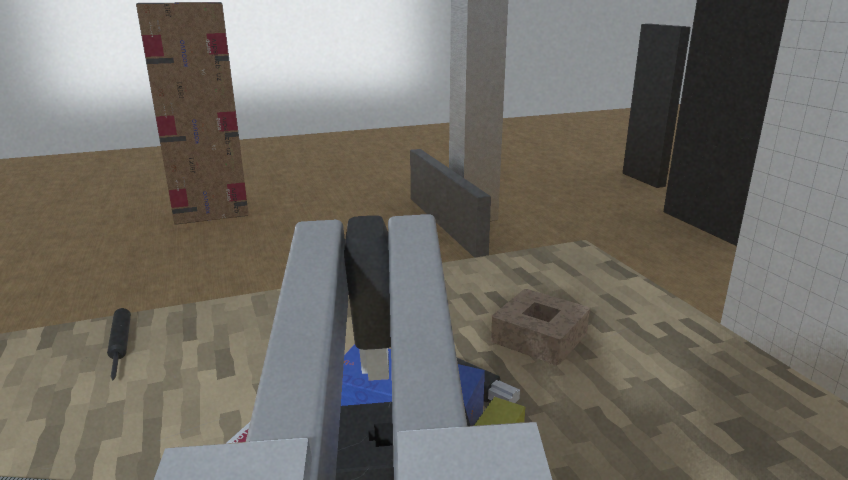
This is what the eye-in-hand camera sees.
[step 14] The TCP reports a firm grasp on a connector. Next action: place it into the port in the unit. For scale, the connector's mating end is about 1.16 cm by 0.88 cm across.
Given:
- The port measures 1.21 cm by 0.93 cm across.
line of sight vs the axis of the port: 50°

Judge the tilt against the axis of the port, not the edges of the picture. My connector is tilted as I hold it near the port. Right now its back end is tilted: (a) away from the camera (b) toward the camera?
b

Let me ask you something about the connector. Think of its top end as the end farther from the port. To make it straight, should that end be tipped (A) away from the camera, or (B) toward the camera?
A

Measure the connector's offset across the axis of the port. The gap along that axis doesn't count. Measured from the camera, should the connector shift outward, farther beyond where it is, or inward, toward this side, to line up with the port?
Outward

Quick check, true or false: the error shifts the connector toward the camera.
True
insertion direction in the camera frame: [0.00, 0.92, 0.39]

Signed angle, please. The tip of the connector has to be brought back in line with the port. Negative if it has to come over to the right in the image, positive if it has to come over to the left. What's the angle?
2°

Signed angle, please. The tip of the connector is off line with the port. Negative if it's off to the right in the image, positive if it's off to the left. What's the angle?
-2°
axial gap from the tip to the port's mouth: 30.6 mm
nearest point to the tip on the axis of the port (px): (382, 362)
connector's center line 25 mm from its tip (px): (373, 308)

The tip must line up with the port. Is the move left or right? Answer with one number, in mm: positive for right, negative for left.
1.2

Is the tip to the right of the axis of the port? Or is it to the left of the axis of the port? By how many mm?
left, 1.2 mm
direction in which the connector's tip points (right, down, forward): [0.03, 0.85, 0.53]
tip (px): (378, 367)
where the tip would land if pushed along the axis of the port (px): (381, 440)
